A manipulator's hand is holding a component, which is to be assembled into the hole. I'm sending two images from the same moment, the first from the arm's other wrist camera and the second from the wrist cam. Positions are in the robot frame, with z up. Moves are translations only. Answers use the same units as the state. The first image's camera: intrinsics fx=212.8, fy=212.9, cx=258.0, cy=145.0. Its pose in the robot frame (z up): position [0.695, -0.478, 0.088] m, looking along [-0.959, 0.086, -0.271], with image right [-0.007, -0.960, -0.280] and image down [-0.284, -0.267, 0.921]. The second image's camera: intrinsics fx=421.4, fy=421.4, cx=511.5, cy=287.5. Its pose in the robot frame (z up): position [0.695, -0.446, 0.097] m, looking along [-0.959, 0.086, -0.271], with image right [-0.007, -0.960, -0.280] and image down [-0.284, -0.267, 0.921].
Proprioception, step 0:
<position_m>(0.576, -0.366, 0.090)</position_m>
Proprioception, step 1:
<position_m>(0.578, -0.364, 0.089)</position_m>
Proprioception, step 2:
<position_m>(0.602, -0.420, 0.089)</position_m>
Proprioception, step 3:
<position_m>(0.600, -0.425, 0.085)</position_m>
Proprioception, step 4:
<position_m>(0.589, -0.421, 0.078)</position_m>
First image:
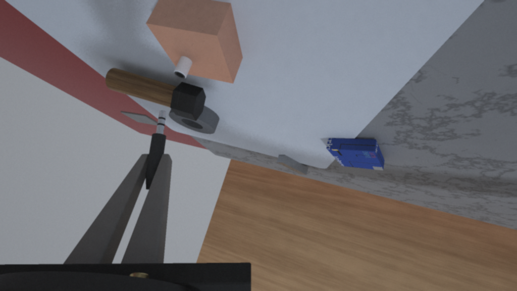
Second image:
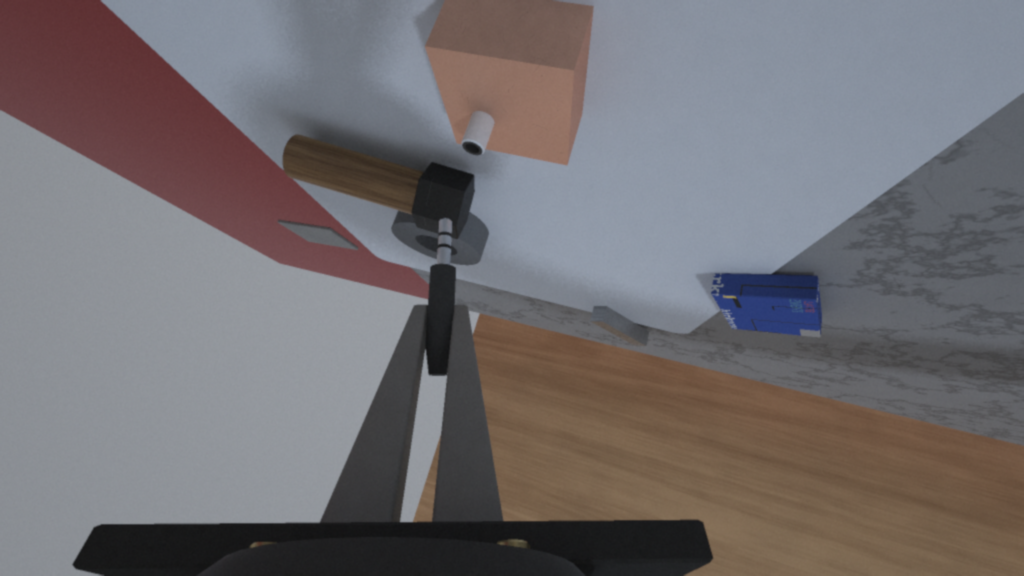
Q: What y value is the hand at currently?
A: -0.421 m
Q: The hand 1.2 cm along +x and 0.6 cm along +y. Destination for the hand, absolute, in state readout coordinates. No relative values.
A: (0.601, -0.415, 0.078)
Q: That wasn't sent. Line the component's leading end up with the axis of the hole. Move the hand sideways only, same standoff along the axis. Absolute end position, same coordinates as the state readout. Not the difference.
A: (0.589, -0.421, 0.078)
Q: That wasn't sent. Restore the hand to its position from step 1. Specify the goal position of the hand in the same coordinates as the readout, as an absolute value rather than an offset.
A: (0.578, -0.364, 0.089)
